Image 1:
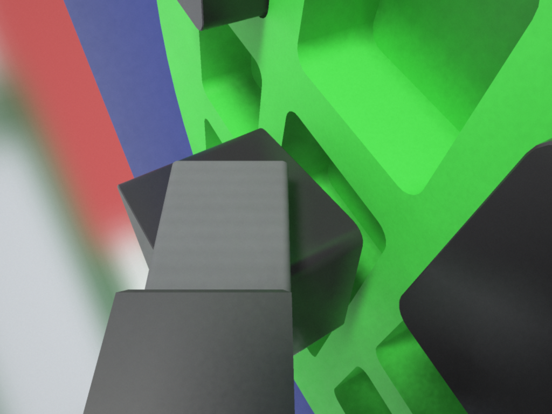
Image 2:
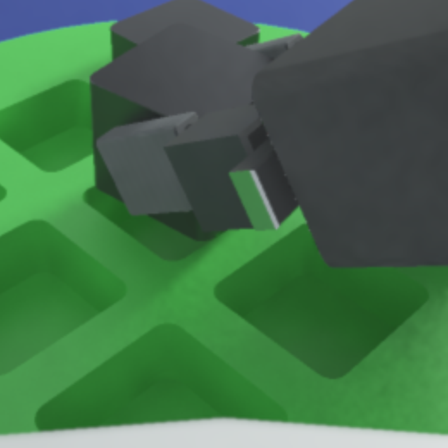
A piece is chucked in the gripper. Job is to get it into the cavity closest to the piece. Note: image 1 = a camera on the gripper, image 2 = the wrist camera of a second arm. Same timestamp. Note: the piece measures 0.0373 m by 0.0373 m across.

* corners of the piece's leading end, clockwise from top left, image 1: (257, 121), (366, 233), (343, 329), (262, 226)
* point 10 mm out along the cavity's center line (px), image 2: (176, 166)
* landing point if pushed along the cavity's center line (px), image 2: (188, 197)
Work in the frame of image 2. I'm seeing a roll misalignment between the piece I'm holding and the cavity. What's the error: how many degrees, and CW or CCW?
10° CCW
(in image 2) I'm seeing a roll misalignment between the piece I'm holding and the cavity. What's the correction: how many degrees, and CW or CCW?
10° CW
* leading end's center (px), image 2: (188, 177)
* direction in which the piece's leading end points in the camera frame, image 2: [-0.05, 0.81, 0.58]
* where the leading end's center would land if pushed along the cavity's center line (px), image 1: (326, 218)
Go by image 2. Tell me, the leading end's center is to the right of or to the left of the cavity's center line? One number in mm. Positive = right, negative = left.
3.3
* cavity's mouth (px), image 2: (176, 196)
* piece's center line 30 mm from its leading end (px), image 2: (191, 82)
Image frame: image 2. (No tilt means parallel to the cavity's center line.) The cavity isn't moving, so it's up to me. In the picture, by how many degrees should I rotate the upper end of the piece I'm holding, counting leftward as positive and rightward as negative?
2°
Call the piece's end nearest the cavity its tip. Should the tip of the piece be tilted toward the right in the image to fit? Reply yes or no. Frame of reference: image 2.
yes
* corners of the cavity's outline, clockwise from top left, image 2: (75, 195), (180, 139), (277, 197), (171, 266)
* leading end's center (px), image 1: (301, 229)
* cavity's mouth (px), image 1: (318, 214)
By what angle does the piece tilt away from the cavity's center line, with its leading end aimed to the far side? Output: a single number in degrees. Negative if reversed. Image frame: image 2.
2
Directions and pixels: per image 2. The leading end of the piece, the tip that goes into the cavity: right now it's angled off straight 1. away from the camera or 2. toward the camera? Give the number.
1
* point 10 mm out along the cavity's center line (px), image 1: (283, 230)
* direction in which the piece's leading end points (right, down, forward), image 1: [0.84, -0.40, 0.35]
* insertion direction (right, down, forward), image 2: [-0.02, 0.83, 0.55]
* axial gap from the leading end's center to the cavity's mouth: 6.8 mm
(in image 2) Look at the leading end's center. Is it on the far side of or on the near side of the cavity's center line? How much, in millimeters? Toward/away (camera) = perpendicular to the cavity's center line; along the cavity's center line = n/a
near side, 0.5 mm
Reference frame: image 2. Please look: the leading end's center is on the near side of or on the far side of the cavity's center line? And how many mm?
near side, 0.5 mm
